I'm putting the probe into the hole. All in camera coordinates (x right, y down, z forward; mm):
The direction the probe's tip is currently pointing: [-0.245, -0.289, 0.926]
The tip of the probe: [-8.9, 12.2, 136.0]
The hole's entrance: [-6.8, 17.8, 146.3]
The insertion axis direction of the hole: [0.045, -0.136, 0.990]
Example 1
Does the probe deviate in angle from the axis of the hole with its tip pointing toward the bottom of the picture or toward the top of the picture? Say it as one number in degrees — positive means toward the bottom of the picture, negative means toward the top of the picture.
-9

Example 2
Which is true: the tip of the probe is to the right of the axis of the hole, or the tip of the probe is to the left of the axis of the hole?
left

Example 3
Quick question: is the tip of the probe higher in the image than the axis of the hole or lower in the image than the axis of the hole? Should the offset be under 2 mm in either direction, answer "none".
higher

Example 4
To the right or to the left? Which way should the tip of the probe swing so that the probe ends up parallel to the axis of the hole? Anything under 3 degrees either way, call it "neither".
right
